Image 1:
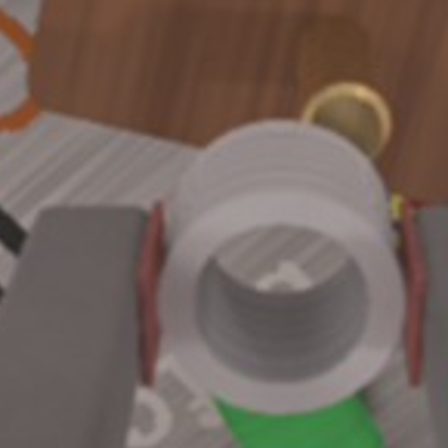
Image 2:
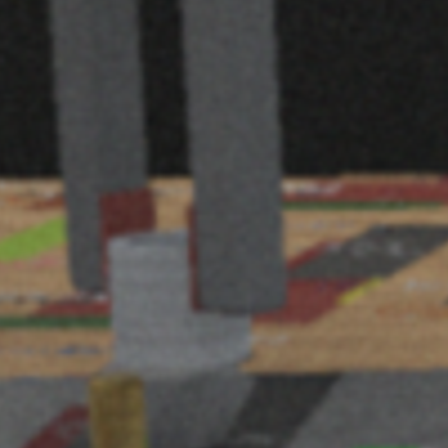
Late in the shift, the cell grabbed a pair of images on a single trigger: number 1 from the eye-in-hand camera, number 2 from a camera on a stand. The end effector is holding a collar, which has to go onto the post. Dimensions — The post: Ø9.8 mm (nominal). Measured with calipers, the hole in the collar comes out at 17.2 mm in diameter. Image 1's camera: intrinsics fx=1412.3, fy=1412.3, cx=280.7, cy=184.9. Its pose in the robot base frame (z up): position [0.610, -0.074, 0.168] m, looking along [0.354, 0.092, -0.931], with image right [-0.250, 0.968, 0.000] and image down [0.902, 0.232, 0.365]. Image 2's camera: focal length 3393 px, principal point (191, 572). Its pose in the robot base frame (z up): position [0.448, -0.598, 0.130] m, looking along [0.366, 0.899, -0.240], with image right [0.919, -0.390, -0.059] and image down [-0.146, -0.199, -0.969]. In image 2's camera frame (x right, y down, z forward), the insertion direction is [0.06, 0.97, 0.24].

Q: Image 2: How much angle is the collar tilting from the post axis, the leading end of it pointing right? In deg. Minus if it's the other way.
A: 0
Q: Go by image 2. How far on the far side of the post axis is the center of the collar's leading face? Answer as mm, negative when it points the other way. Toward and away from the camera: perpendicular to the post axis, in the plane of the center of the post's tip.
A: 0
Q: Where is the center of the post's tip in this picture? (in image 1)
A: (345, 129)
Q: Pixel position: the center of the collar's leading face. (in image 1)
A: (281, 222)
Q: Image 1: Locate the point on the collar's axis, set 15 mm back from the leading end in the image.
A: (281, 280)
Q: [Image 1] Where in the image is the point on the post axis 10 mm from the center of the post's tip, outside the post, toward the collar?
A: (350, 161)
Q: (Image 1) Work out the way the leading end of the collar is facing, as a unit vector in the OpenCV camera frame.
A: [0.00, -0.37, 0.93]
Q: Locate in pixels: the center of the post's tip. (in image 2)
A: (114, 376)
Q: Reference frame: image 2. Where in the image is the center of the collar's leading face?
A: (183, 356)
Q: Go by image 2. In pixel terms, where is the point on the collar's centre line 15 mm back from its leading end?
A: (178, 271)
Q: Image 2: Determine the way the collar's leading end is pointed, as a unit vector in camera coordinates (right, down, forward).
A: [0.06, 0.97, 0.24]
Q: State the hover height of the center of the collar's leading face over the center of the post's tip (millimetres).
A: 3
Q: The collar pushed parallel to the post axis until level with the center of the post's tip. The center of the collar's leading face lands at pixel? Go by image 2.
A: (184, 372)
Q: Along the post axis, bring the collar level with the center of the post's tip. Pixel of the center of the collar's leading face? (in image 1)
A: (281, 212)
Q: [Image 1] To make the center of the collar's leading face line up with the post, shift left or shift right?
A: Right
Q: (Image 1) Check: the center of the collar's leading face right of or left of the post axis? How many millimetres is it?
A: 8 mm left
